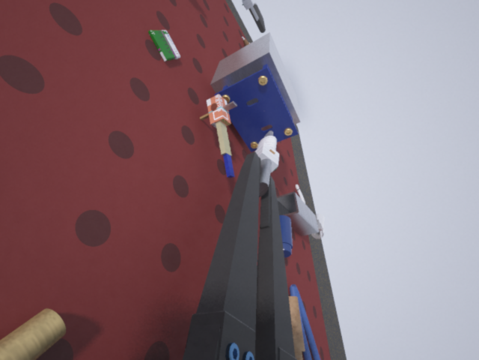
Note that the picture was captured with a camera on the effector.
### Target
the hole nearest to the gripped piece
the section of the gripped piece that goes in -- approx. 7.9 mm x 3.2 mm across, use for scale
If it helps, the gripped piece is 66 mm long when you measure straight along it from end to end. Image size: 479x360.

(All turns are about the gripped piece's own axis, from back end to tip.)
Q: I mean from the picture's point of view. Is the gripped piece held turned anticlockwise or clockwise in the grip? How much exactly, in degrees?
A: Anticlockwise, 24 deg
